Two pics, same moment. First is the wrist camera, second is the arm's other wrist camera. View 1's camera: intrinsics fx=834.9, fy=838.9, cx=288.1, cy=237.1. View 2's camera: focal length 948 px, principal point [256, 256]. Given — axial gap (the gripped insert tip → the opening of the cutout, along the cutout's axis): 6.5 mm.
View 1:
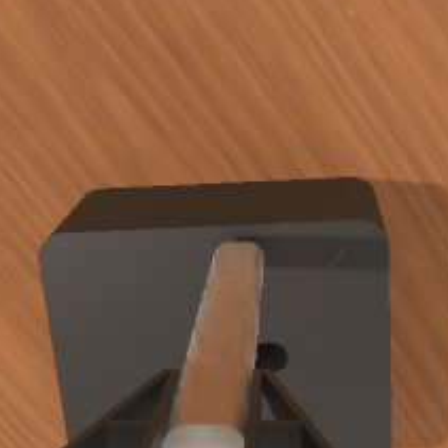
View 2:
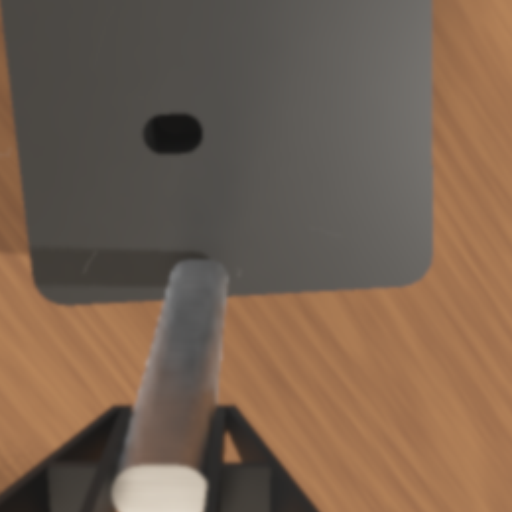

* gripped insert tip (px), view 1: [238, 258]

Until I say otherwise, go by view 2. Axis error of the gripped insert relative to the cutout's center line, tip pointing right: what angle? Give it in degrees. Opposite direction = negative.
1
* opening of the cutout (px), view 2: [173, 134]

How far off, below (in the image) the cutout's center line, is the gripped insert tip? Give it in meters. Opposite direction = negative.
0.033

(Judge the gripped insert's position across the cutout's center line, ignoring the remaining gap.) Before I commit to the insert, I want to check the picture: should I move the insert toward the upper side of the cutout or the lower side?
Move it toward the upper side in the picture.
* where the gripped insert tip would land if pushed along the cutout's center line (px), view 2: [200, 270]
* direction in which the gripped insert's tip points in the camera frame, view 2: [0.00, -0.29, 0.96]
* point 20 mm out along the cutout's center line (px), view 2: [166, 146]
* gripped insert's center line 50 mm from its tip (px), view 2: [184, 364]
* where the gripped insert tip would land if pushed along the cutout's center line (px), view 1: [240, 249]
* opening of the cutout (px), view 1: [263, 358]
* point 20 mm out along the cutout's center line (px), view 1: [259, 393]
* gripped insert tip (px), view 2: [199, 278]

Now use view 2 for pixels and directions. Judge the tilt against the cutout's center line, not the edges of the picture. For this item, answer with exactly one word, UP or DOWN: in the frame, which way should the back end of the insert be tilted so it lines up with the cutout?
UP

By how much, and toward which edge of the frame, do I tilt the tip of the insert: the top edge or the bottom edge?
2° toward the bottom edge

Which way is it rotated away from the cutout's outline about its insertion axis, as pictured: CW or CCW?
CW
